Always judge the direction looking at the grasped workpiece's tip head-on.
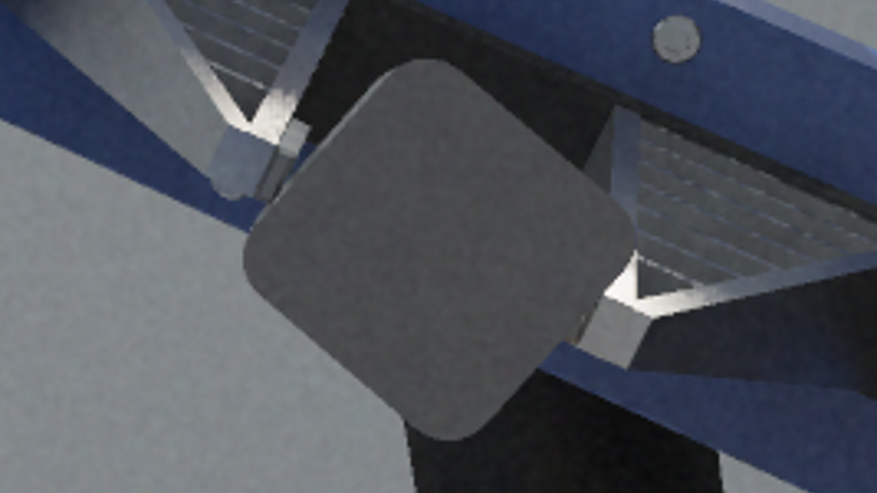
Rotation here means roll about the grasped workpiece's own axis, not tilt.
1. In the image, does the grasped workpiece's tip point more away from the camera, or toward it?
toward

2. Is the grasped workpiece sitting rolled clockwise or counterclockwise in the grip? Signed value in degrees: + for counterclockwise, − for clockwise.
-16
